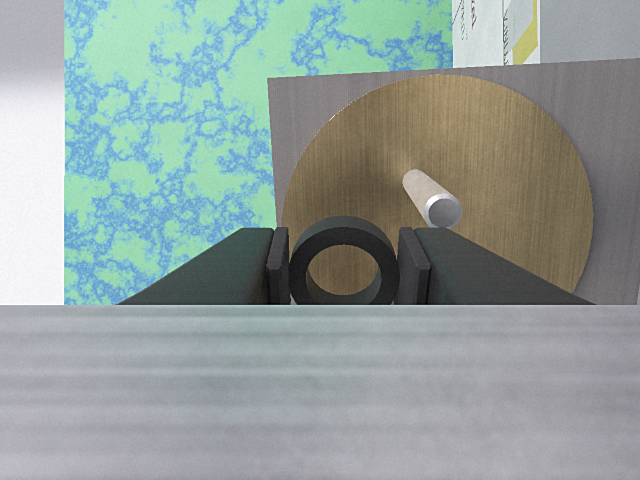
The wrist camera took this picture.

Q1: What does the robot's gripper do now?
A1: Swing the grasped collar's back end 3.1° left and 8.0° up in the image, pivoting on its leading end. Move the grasped collar 19.9 mm right and 7.6 mm up in the image. Then push it straight on.
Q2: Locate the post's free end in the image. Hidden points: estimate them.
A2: [443, 213]
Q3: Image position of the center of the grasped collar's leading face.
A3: [343, 264]
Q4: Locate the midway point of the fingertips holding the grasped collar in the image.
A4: [342, 265]
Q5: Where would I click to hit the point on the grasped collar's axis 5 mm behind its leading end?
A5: [343, 276]
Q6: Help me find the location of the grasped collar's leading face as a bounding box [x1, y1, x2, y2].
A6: [291, 215, 395, 309]
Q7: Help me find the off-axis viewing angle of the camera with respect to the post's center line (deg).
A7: 14.6°
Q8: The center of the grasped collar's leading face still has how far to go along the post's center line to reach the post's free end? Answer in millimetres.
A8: Can't tell exactly when looking along the axis: probably 10 to 21 mm. A side view would settle it.
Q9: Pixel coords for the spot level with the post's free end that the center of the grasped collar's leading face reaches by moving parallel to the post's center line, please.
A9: [346, 246]
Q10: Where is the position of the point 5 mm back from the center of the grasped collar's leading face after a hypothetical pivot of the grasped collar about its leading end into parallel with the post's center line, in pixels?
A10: [341, 272]
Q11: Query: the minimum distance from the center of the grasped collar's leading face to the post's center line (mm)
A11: 21.3 mm
